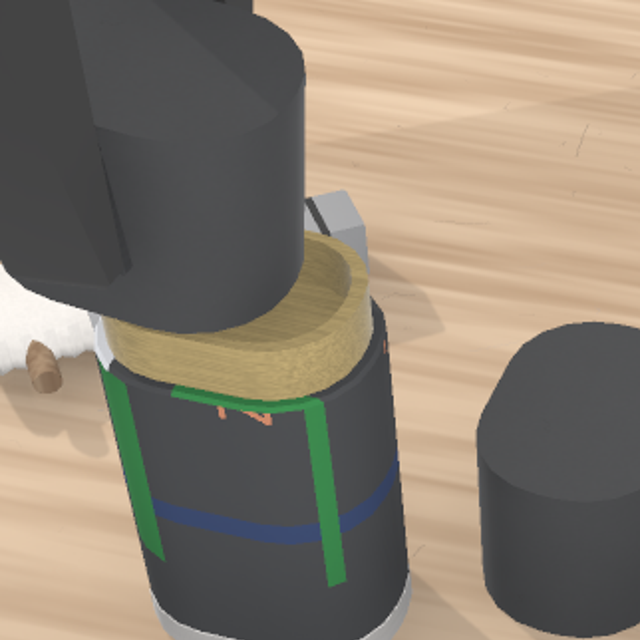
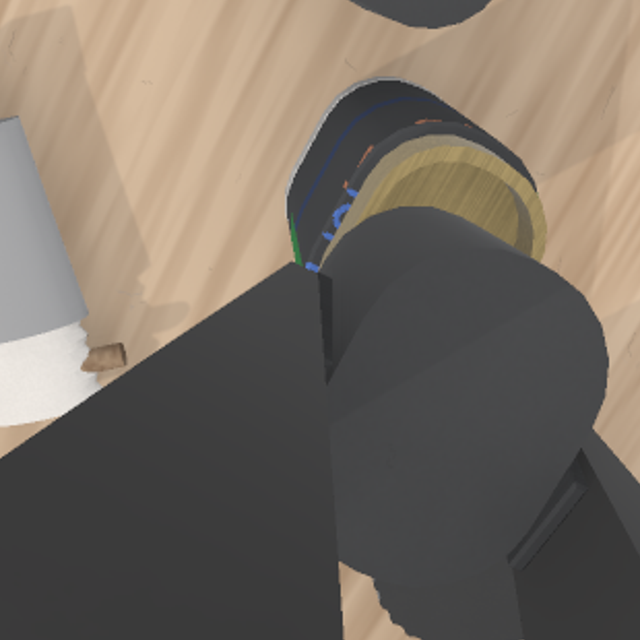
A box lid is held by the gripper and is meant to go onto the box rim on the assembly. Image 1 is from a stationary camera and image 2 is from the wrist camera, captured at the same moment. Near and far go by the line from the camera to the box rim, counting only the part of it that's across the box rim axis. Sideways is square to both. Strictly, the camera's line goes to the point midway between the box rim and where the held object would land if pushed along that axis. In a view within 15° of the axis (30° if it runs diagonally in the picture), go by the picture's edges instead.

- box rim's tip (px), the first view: (232, 279)
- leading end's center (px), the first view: (151, 247)
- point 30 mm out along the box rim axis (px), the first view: (202, 97)
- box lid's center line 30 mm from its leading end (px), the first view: (139, 66)
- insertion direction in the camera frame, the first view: [-0.02, 0.71, 0.70]
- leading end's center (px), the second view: (398, 348)
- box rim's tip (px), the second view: (434, 273)
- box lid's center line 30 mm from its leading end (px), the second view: (451, 422)
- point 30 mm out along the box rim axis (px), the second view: (482, 353)
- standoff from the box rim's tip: 3.2 mm
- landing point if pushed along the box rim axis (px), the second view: (394, 340)
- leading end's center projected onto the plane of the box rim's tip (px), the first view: (155, 265)

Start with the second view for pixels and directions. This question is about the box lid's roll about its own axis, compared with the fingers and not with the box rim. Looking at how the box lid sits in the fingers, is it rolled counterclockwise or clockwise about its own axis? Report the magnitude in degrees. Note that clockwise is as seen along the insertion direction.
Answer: 0°

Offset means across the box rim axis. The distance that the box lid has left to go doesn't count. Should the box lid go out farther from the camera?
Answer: No

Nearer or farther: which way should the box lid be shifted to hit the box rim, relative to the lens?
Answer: Nearer

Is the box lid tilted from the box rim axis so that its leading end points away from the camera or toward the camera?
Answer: away

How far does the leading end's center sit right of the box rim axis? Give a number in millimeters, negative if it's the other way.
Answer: -9.5
